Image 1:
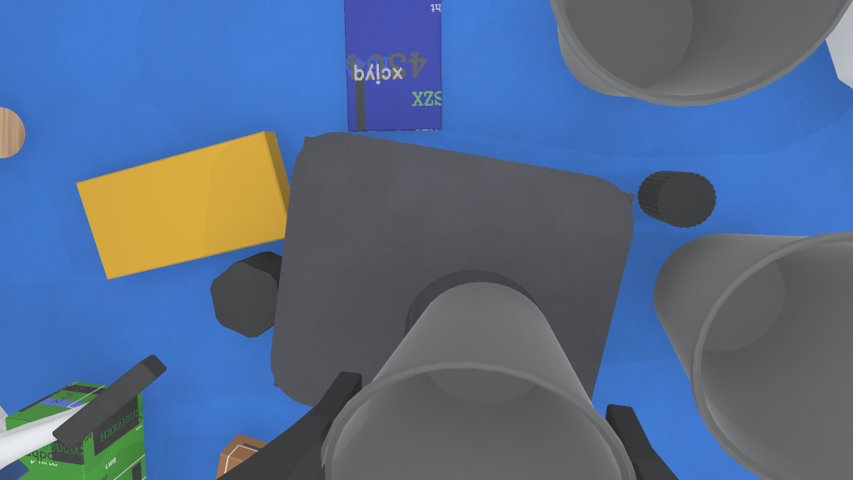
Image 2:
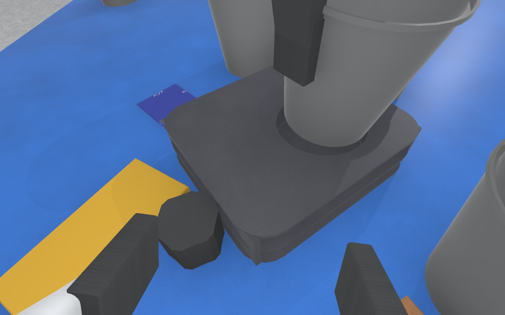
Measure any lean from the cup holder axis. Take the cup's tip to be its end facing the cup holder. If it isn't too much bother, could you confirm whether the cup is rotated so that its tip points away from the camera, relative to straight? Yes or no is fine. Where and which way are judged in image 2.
Yes
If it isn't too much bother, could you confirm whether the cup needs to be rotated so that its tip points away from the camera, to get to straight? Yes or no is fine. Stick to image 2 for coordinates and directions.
No
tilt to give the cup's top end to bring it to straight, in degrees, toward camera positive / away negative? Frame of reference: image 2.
-3°
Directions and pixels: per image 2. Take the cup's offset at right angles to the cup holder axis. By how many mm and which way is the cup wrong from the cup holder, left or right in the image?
1.6 mm right
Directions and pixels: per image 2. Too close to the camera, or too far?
Too far.
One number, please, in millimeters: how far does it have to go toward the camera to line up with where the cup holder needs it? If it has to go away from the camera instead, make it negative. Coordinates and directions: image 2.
+2.5 mm
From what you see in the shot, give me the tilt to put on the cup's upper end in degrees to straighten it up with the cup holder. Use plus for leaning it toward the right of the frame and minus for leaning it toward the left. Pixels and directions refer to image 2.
-6°
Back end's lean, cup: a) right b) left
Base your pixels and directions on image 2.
a
